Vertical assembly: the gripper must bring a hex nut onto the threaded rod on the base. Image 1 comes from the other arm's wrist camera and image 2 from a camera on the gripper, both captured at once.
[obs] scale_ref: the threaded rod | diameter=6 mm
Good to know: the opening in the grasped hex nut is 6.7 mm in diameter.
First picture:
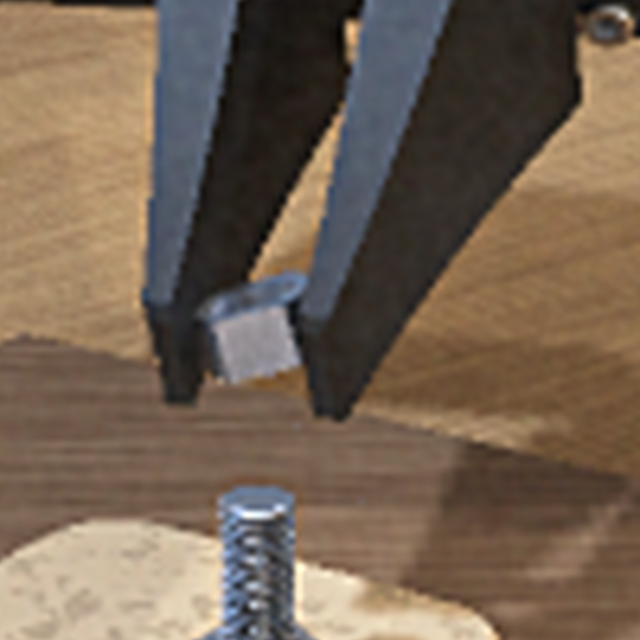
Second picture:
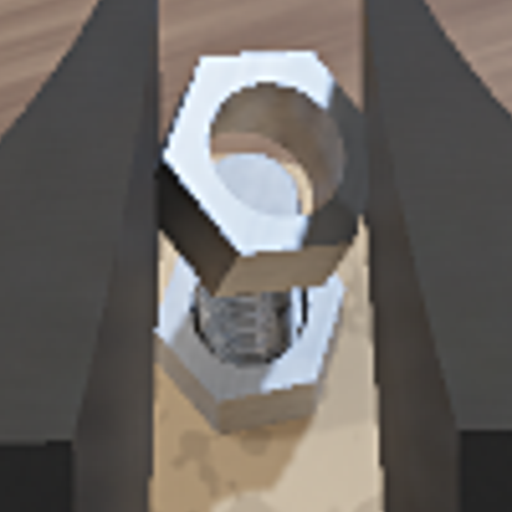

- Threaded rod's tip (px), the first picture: [257, 498]
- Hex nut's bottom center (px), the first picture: [271, 358]
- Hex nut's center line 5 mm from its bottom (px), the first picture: [253, 298]
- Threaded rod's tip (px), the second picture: [246, 202]
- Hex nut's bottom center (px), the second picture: [247, 197]
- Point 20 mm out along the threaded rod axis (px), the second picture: [240, 3]
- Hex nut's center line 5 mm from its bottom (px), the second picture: [276, 149]
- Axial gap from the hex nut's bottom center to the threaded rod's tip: 10.0 mm
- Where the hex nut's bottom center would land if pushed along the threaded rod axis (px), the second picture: [249, 287]
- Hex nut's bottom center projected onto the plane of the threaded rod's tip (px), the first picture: [271, 477]

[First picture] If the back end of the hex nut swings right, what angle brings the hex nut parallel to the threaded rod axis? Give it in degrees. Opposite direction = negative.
16

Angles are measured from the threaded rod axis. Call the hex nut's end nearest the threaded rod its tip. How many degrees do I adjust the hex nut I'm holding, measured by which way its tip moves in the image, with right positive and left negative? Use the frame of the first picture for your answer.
-16°

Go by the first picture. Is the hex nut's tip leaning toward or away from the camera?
It's leaning toward the camera.

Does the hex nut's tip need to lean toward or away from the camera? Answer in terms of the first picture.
It needs to lean away from the camera.

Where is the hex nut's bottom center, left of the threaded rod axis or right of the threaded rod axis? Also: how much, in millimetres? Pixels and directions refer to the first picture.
Right, 1.1 mm

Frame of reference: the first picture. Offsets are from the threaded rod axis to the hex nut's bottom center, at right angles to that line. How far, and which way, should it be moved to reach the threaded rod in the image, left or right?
1.1 mm left

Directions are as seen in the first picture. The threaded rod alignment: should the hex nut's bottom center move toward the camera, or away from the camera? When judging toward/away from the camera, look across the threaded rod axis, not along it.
Toward

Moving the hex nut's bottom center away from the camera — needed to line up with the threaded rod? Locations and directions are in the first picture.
No

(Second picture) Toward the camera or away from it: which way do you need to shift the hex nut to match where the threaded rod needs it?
Away

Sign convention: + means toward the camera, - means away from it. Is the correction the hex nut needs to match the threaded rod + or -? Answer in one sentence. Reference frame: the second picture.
The correction is -.
